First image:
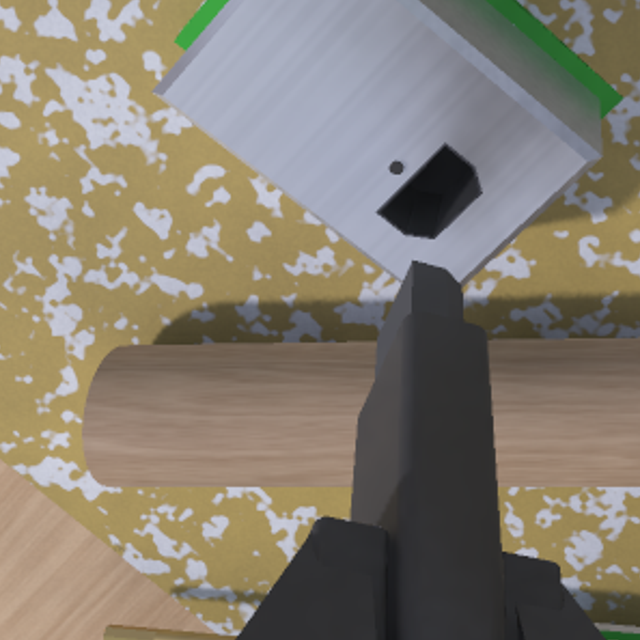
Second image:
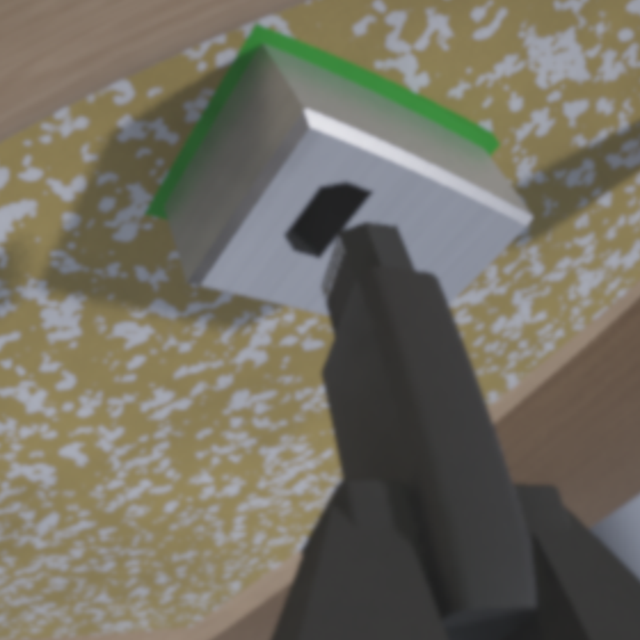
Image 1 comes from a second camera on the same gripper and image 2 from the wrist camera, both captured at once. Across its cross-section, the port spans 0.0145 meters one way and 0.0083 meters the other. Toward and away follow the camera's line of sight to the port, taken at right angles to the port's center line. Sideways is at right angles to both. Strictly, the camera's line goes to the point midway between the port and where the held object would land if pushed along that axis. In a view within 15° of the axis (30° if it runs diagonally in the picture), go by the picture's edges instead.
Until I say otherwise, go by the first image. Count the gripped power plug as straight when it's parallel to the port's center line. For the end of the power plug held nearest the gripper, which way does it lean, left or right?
right
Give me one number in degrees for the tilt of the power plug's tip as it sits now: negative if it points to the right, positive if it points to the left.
+8°
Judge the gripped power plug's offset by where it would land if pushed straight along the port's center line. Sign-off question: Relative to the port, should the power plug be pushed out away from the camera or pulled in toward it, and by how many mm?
In toward the camera, 6.7 mm
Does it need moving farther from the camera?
No.
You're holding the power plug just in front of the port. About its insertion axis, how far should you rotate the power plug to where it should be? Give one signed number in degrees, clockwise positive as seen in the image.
+20°
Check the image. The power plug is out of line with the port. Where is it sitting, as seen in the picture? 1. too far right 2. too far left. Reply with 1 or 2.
1
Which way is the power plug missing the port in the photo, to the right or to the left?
It's missing it to the right.
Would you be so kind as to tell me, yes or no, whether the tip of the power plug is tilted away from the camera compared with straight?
No
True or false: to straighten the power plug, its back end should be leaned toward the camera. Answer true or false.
true
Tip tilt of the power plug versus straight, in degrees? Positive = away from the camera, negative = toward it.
-5°
